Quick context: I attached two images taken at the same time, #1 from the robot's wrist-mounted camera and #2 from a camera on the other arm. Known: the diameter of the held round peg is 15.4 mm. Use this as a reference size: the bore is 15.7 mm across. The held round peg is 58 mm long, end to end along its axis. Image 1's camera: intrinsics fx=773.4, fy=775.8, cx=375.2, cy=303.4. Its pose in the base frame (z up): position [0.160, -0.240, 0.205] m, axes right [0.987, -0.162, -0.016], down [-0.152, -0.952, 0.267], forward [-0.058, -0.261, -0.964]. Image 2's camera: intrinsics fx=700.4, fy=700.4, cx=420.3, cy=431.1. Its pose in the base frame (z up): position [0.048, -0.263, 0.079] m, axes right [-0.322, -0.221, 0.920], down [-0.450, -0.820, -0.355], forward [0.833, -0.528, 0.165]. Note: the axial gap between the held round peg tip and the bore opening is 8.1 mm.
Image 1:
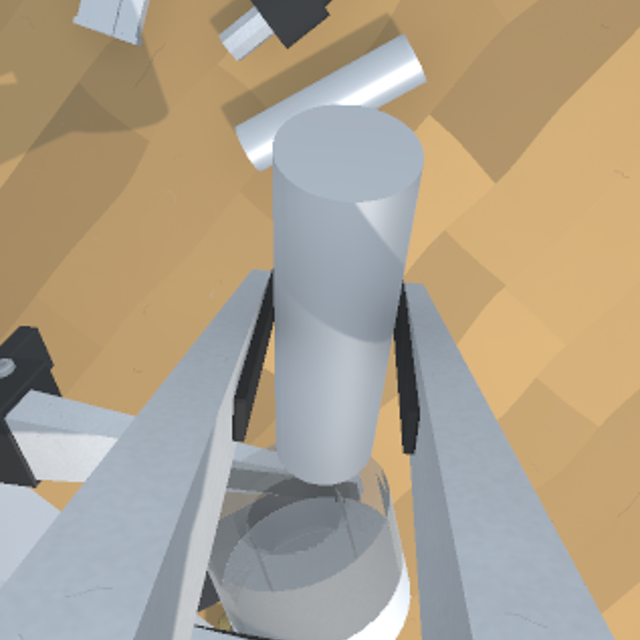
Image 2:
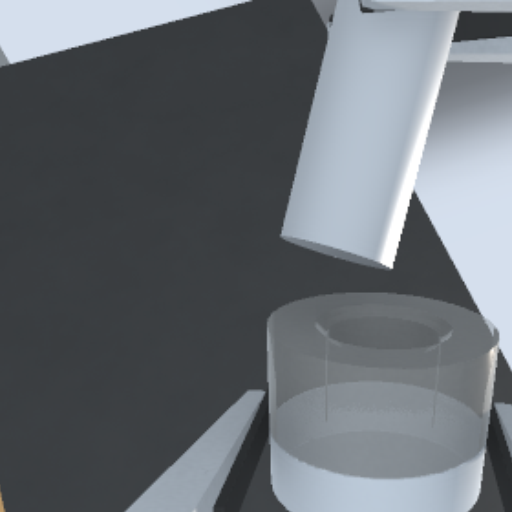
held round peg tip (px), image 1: x=324, y=440
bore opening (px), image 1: x=292, y=506
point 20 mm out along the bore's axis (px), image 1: x=262, y=412
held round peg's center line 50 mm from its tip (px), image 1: x=344, y=206
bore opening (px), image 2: x=384, y=325
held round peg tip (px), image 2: x=336, y=253
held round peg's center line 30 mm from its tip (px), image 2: x=394, y=25
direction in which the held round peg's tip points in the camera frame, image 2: [-0.27, 0.95, 0.13]
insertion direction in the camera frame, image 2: [-0.07, 0.89, 0.45]
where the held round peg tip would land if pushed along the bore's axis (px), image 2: x=335, y=311
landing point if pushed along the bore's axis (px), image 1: x=334, y=476
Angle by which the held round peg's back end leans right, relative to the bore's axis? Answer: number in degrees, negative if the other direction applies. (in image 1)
+9
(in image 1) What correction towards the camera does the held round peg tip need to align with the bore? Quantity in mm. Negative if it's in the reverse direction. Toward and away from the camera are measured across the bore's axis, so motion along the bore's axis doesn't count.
+4
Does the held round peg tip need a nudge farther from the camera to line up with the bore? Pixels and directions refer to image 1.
no
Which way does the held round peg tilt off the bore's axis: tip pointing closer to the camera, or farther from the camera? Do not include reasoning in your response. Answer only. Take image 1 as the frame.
farther
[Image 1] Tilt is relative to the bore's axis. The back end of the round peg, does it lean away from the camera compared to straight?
No
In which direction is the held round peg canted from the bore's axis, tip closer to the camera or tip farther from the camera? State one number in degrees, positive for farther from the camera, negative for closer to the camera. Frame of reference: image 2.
-18
